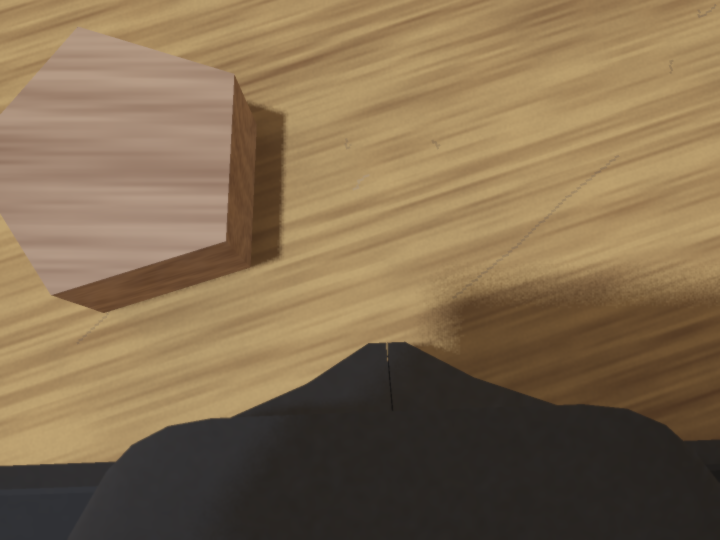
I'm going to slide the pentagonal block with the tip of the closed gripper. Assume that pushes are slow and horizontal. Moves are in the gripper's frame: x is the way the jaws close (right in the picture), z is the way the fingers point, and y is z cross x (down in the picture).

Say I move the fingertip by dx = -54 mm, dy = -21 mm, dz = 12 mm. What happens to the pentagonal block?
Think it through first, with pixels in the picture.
The push goes from [387, 364] to [116, 255].
In the picture, it goes mostly left.
The center of mass is at [133, 176]. Projected to the push's height, it's at [125, 169].
The push's line passes below the center of mass.
Pushing left, below the center of mass, turns it clockwise.
Answer: It slides, and turns clockwise by about 20° (seen from above).

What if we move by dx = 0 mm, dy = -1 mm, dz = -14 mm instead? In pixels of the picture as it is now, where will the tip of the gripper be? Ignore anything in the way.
[389, 396]

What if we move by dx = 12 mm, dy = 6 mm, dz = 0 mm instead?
[449, 387]

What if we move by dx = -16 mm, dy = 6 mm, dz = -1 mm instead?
[309, 394]

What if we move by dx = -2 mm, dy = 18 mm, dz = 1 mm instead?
[382, 440]

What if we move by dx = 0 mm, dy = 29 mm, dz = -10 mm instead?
[394, 519]
